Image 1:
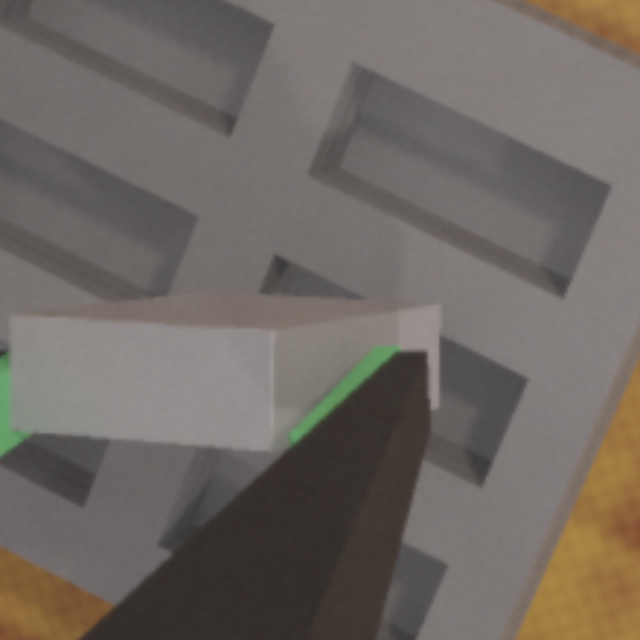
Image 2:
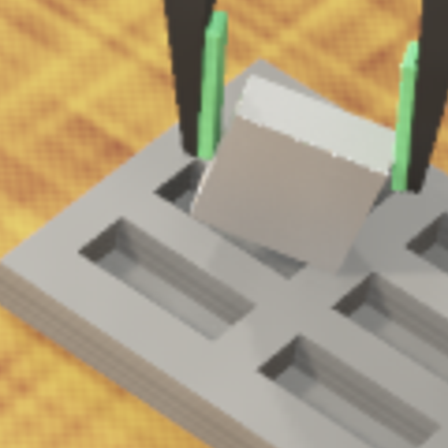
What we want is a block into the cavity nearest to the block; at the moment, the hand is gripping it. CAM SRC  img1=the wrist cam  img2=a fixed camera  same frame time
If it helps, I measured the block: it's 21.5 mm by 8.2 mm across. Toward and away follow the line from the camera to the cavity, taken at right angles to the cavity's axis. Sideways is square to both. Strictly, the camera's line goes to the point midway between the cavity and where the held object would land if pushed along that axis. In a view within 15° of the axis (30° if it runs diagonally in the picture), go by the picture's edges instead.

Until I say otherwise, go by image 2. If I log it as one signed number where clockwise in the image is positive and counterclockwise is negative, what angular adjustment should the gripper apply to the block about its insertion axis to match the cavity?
24°
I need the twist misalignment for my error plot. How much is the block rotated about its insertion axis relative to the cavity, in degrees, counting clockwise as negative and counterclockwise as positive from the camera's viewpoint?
24°
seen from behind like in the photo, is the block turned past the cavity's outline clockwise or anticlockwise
anticlockwise
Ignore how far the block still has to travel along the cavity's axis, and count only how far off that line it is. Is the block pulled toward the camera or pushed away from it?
pulled
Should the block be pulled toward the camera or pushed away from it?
pushed
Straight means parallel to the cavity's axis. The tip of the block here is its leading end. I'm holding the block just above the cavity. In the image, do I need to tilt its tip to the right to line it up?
Yes
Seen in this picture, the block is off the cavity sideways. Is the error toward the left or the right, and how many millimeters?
Toward the right, 3.8 mm
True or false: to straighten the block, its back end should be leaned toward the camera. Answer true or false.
false
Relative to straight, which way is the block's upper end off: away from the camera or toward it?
Its upper end is off toward the camera.
